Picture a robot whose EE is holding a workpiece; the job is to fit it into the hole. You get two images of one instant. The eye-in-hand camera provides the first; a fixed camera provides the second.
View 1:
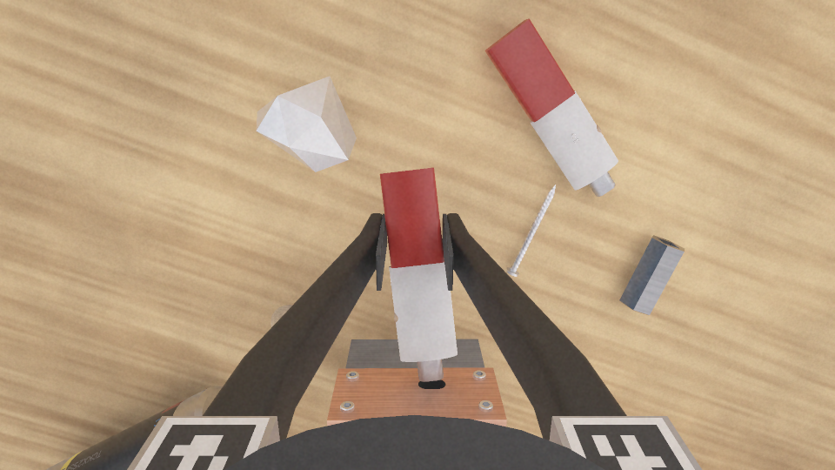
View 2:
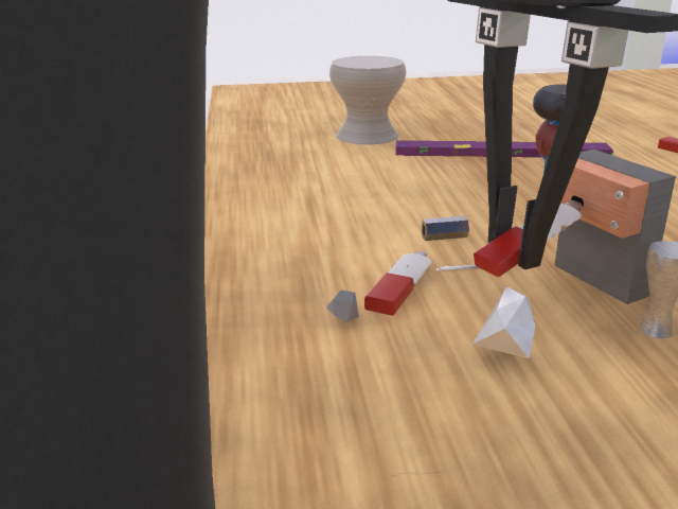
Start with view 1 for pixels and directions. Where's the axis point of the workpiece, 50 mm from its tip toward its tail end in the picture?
[413, 229]
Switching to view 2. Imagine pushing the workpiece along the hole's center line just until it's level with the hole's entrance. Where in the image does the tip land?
[577, 204]
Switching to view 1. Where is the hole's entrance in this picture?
[431, 384]
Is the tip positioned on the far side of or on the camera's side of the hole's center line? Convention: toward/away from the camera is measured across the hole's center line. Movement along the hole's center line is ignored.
Far side
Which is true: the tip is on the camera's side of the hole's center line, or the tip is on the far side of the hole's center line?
Far side
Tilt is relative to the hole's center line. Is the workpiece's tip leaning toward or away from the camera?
It's leaning toward the camera.
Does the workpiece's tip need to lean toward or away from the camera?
It needs to lean away from the camera.
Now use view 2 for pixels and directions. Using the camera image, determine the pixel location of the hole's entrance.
[577, 201]
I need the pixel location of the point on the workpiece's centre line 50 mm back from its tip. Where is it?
[512, 247]
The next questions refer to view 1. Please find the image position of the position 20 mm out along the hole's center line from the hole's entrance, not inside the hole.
[432, 330]
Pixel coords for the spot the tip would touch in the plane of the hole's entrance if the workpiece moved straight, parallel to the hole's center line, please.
[431, 381]
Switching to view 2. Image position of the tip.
[575, 204]
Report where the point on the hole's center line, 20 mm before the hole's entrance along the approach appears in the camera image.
[549, 208]
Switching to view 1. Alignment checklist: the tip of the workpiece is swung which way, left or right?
right
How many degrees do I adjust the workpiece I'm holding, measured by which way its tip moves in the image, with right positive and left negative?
-7°
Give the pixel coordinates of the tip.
[431, 378]
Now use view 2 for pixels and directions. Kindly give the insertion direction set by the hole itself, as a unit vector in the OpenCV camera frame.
[0.88, -0.22, 0.43]
